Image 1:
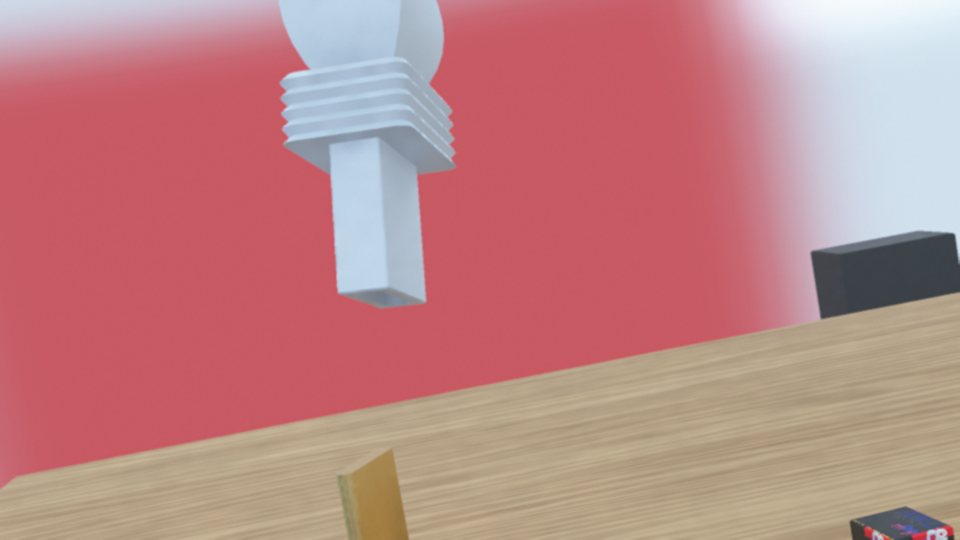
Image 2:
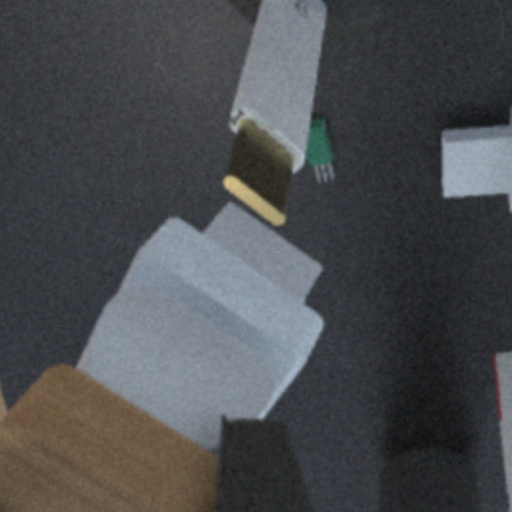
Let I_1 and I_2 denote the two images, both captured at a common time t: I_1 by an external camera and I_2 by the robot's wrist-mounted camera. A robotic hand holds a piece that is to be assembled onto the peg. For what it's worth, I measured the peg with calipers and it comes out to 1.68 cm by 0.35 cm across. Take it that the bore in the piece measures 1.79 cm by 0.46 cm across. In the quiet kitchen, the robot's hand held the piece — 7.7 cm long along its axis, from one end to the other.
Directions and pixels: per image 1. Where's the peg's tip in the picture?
[364, 460]
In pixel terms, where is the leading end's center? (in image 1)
[384, 299]
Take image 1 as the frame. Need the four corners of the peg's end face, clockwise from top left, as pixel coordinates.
[332, 475], [378, 447], [395, 446], [350, 474]
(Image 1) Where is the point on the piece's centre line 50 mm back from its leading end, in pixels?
[365, 17]
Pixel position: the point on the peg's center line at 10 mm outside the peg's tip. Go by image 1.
[354, 404]
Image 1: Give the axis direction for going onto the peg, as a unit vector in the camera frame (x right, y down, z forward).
[0.18, 0.98, 0.08]
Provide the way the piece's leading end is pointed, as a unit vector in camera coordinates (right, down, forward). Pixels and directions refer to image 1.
[0.08, 0.98, -0.16]
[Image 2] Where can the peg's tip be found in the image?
[254, 201]
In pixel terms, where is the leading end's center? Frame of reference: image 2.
[267, 249]
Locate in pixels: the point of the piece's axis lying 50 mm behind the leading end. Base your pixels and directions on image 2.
[166, 394]
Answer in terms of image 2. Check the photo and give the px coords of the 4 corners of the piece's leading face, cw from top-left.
[229, 200], [323, 266], [302, 295], [211, 233]
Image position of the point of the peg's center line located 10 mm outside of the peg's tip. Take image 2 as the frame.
[249, 227]
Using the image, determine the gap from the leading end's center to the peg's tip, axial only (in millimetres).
27.4 mm
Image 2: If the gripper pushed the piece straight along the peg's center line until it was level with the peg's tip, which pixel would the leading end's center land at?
[280, 174]
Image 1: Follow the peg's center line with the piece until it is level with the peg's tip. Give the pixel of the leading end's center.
[413, 456]
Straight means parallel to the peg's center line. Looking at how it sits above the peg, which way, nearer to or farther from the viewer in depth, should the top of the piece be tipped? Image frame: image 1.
Toward the viewer
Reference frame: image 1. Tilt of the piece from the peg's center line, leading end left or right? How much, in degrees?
left, 7 degrees
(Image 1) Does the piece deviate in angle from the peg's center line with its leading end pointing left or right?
left
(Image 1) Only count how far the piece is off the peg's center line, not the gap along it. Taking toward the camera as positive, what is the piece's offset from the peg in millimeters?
4.8 mm
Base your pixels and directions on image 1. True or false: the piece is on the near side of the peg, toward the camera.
True
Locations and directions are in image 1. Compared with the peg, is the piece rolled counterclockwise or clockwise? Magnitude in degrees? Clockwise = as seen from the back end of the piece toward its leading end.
counterclockwise, 12 degrees
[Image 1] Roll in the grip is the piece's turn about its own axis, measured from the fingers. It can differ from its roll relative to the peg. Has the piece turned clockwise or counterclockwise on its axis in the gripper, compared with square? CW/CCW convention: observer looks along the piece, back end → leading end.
clockwise
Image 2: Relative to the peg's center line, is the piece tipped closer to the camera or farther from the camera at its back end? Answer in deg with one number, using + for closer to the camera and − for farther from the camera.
7
